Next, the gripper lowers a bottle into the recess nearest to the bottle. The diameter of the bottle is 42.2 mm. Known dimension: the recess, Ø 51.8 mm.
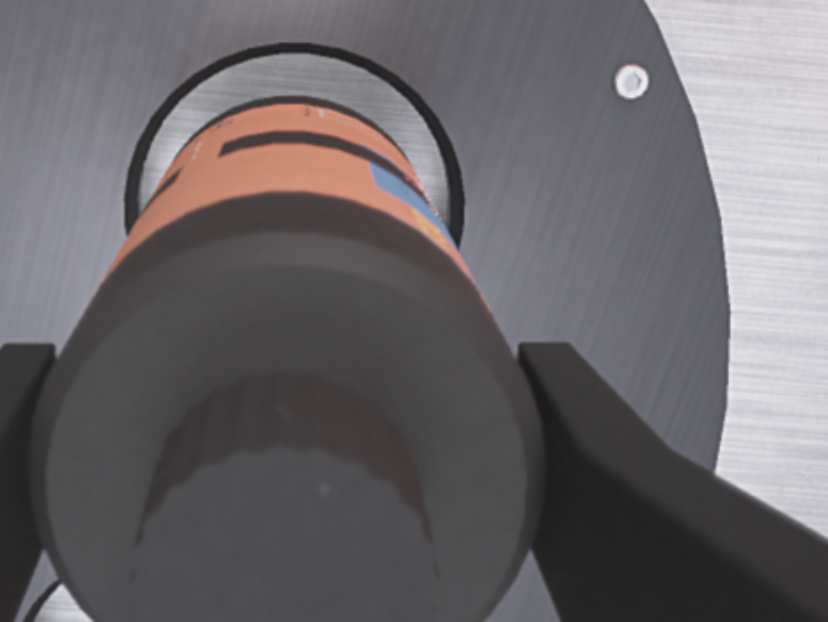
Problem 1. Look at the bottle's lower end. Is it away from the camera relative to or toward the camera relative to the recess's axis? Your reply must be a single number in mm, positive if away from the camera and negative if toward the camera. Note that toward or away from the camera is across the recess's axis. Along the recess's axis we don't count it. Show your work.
Leading end at (290, 227), recess at (294, 213)
Gap along the axis ≈ 7.5 mm
Pushed straight in, it lands at (290, 214)
Its miss has a component of 1.0 px away from the camera
Scale that way ≈ 5.91 px/mm
Offset = 1.0 / 5.91 = 0.2 mm
Answer: 0.2
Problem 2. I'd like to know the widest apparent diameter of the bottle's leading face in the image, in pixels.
244 px
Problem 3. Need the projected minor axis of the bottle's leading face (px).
234 px
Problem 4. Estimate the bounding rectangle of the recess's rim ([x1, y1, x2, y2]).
[136, 56, 451, 359]
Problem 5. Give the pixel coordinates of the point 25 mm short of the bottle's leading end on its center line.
(289, 279)
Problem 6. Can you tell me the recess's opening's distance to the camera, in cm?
16.3 cm
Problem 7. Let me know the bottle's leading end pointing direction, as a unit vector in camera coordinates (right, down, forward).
[0.01, -0.22, 0.98]
